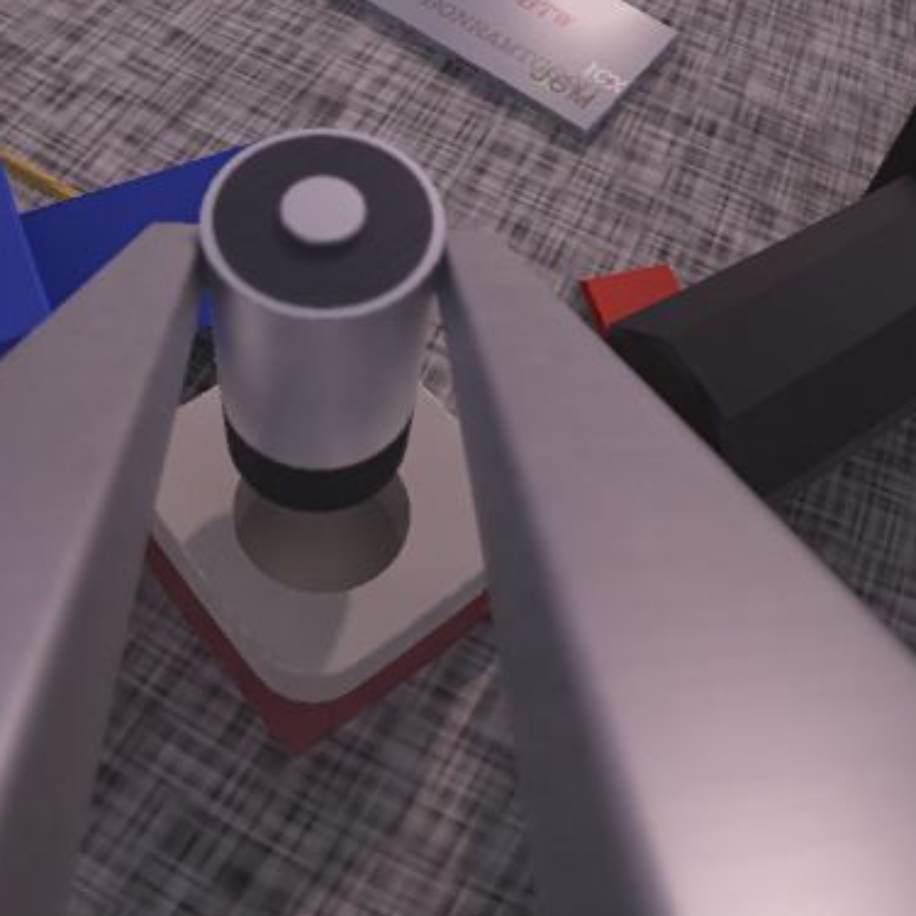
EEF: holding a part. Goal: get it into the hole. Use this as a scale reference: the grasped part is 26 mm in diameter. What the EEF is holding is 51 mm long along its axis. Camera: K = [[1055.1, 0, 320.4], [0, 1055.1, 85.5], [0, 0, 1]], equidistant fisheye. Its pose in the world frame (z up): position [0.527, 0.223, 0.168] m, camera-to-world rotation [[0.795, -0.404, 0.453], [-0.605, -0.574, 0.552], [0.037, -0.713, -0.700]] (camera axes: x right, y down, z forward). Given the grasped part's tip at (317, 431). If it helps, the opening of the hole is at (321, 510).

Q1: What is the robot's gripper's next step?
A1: Move the part 1.7 mm to the right and 7.4 mm toward the viewer. Then push it straight in.

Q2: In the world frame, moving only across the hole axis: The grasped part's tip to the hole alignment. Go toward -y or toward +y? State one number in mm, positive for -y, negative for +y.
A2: 6.6

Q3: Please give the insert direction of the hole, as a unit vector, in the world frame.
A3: [0.00, 0.00, -1.00]

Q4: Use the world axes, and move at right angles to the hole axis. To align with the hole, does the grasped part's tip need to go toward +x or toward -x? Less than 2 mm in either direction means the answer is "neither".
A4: -x

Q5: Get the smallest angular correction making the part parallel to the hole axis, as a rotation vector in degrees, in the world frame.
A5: [1, 1, 0]
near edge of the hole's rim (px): (314, 593)
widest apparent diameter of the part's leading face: 181 px
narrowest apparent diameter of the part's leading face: 158 px
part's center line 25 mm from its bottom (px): (319, 340)
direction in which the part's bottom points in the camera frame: [-0.01, 0.71, 0.70]
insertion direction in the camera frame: [-0.04, 0.71, 0.70]
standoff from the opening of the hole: 12.0 mm
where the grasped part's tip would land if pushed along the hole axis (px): (314, 466)
